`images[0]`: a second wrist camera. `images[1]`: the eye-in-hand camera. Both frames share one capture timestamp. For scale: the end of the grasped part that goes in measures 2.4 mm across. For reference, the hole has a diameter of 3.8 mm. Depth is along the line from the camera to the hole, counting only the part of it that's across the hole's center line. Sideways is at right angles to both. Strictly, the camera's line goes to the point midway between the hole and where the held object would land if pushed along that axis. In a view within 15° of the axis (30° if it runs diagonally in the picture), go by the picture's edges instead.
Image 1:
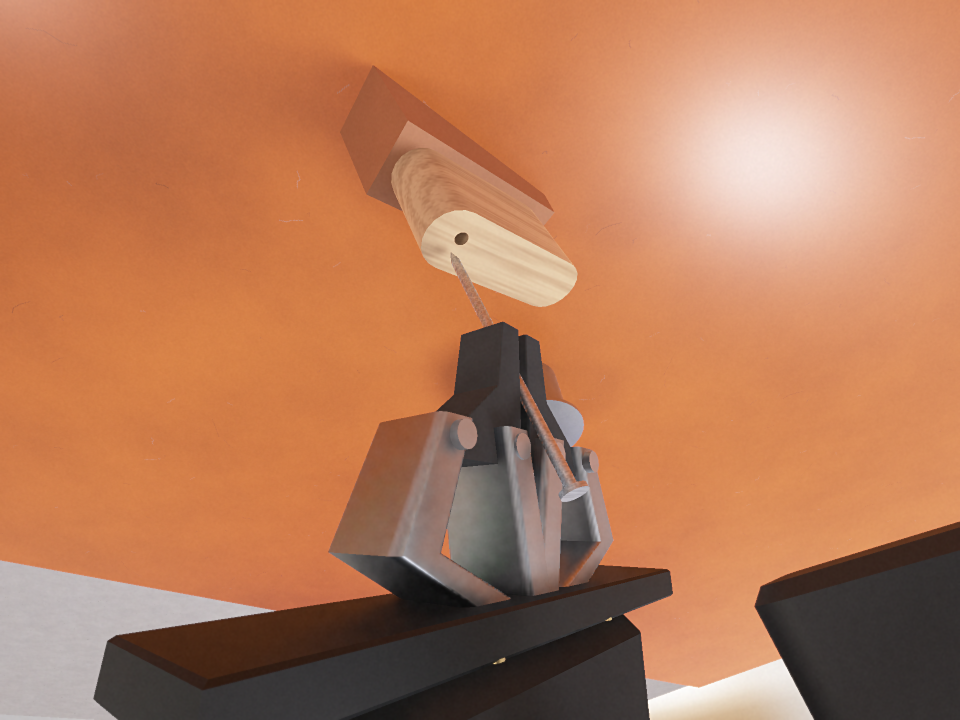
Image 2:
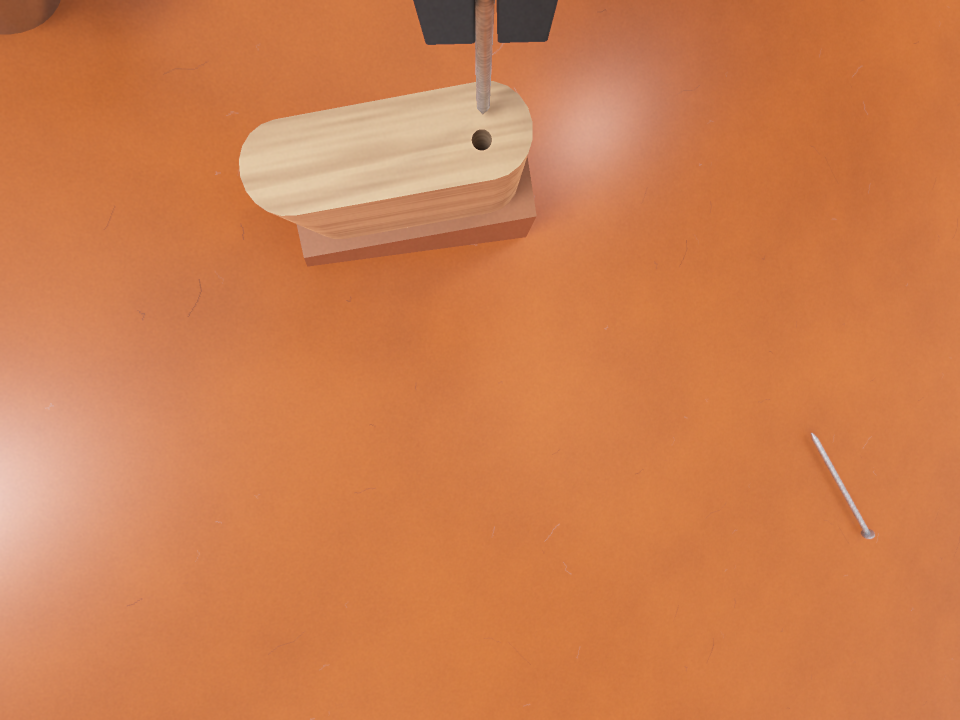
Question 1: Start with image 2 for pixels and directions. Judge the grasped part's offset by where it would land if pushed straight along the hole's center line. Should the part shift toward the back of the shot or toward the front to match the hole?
Toward the front
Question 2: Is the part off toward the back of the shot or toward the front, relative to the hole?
Toward the back
